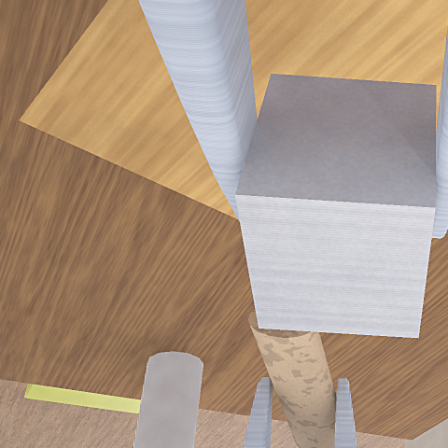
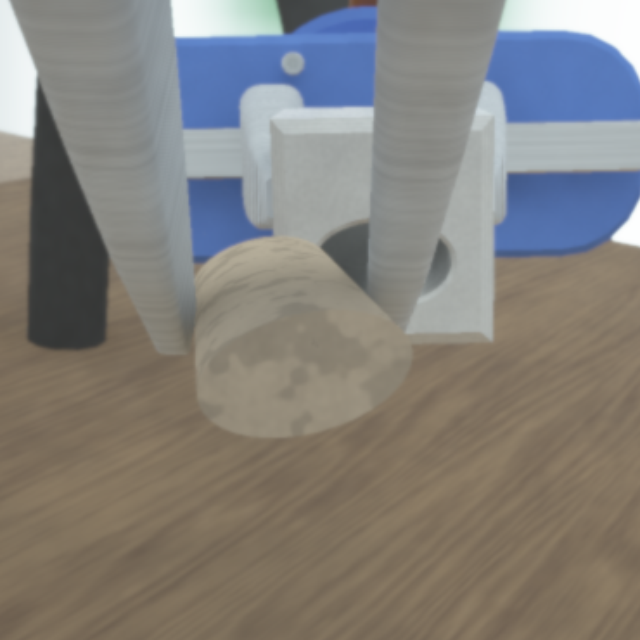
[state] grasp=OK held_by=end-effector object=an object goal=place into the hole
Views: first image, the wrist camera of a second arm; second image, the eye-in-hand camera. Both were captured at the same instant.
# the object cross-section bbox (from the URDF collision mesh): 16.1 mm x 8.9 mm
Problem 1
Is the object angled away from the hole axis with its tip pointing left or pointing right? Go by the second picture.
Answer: left
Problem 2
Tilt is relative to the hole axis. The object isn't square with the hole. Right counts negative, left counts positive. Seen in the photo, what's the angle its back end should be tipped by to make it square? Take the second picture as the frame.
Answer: 8°
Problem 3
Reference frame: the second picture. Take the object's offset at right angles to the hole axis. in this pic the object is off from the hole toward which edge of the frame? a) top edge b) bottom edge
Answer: a
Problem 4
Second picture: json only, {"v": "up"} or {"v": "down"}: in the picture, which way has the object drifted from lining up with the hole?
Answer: {"v": "up"}
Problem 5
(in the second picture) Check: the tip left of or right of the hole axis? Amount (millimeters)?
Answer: left, 14.7 mm
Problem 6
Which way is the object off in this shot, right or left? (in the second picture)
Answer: It's off to the left.
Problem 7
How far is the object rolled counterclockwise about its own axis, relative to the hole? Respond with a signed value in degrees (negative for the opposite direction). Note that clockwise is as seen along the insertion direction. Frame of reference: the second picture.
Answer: +12
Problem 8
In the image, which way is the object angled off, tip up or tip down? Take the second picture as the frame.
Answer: Tip down
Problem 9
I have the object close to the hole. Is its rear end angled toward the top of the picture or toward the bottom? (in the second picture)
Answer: Top
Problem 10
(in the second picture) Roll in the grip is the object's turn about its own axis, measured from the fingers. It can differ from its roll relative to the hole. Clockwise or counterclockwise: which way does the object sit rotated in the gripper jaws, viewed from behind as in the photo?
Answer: Counterclockwise
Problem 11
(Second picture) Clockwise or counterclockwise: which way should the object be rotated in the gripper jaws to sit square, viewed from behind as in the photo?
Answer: Clockwise
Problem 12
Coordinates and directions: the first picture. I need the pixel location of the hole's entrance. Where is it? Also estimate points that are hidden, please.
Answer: (347, 259)
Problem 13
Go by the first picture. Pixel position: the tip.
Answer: (282, 320)
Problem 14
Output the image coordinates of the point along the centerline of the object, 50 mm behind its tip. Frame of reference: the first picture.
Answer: (318, 430)
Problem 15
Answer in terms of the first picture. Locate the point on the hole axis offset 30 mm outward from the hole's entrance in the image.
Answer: (348, 339)
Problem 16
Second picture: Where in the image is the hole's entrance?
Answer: (383, 263)
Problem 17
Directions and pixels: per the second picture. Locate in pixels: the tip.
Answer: (261, 276)
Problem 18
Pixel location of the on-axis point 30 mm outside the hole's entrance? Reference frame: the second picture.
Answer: (389, 307)
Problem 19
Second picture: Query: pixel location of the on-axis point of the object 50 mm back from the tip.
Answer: (298, 358)
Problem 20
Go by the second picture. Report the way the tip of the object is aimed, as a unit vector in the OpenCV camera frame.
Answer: [-0.13, -0.18, 0.97]
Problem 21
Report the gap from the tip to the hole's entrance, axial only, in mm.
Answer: 20.6 mm
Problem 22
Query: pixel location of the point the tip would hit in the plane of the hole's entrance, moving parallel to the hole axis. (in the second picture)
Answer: (272, 250)
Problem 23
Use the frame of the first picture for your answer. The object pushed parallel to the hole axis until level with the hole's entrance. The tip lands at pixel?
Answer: (274, 262)
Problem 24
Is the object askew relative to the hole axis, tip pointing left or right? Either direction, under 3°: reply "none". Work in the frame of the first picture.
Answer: left
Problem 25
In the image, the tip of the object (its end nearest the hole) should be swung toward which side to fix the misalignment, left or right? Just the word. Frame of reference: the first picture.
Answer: right
